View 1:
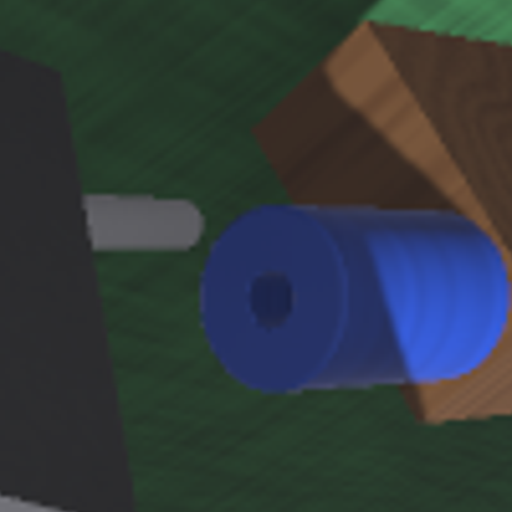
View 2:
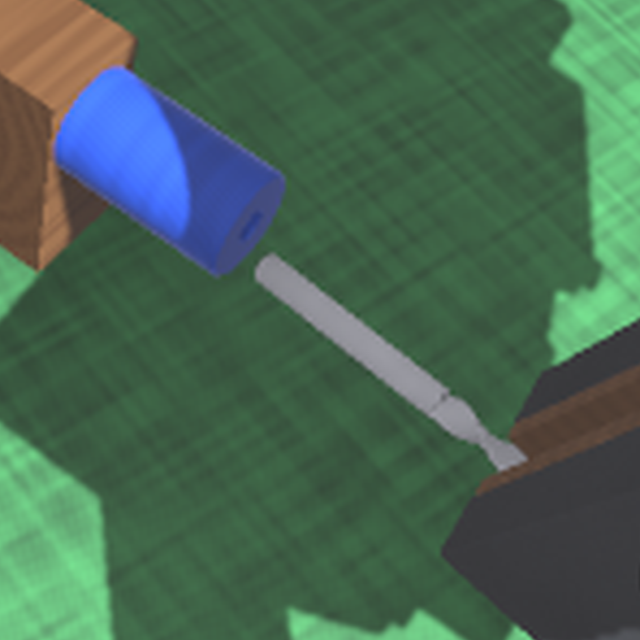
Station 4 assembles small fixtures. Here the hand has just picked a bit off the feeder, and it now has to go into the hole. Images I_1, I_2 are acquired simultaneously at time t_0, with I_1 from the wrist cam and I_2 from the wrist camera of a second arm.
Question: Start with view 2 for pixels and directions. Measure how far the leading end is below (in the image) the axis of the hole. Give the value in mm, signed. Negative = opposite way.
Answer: 2.7
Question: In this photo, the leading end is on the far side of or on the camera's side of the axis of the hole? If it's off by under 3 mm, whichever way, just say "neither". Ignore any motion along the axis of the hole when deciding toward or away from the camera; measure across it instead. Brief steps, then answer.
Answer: View 2: leading end at (263, 265), hole at (251, 226)
View 1: leading end at (183, 225), hole at (269, 298)
Let g be the gap along the axis, d the offset away from view 2's camera, and s the offset downward in view 2
s ≈ 2.7 mm
In view 2 it looks 3.5 mm out along the axis: 0.96 g + 0.26 d = 3.5
In view 1 it looks 6.0 mm out along the axis: 0.6 g + 0.75 d - 0.27 s = 6.0
Solving: g = 1.6 mm, d = 7.7 mm
=> far side
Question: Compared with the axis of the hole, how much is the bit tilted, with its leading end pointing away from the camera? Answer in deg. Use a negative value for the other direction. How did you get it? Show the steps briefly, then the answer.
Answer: If it were straight, the bit would be seen about 76° from end-on
It's seen about 66° from end-on
Its tail end leans 76 - 66 = 10° towards the camera, so its leading end points away from the camera
=> 10
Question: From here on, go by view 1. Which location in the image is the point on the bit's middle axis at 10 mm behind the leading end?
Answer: (109, 221)
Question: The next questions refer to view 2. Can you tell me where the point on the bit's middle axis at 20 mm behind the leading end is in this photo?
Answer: (401, 374)
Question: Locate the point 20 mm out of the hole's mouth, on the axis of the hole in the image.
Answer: (407, 333)
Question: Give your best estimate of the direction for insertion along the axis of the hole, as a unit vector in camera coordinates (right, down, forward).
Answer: [-0.79, -0.53, 0.32]
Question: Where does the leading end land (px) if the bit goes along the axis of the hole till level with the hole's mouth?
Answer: (252, 258)
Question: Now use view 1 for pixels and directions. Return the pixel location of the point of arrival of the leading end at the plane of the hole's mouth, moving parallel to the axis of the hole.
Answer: (196, 225)
